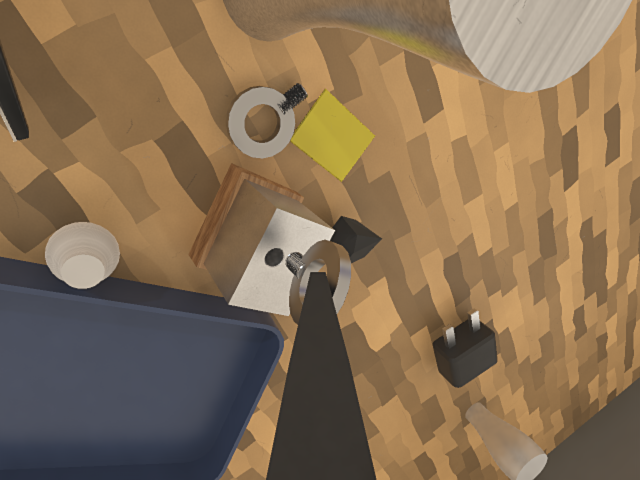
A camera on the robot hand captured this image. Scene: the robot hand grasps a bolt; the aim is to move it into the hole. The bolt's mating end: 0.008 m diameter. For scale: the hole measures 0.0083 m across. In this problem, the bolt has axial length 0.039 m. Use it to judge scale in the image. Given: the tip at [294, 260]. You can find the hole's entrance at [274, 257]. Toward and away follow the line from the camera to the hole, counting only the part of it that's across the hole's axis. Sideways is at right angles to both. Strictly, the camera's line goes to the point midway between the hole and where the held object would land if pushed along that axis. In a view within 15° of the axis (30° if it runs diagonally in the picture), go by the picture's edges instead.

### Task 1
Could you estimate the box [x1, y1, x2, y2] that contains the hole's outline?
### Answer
[265, 248, 284, 266]
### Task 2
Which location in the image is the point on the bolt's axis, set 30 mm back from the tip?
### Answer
[325, 291]
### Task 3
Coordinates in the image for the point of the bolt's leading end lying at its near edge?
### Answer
[288, 254]
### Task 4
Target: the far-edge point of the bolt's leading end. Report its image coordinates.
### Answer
[300, 267]
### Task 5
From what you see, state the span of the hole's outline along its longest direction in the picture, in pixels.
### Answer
21 px
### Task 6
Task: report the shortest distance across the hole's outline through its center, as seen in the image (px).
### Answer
16 px
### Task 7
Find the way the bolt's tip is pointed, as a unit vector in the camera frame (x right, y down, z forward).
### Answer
[-0.39, -0.30, 0.87]
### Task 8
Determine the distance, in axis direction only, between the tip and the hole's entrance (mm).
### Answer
9.2 mm
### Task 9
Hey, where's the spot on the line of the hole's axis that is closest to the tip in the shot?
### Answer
[284, 268]
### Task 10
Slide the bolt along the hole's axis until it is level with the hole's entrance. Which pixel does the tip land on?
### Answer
[284, 250]
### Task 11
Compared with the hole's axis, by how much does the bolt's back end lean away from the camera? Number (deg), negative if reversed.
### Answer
-12
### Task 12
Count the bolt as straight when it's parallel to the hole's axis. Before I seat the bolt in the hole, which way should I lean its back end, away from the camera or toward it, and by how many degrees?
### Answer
Away from the camera, by 12 degrees.
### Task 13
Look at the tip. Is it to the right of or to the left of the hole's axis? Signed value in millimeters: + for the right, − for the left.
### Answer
+4.9
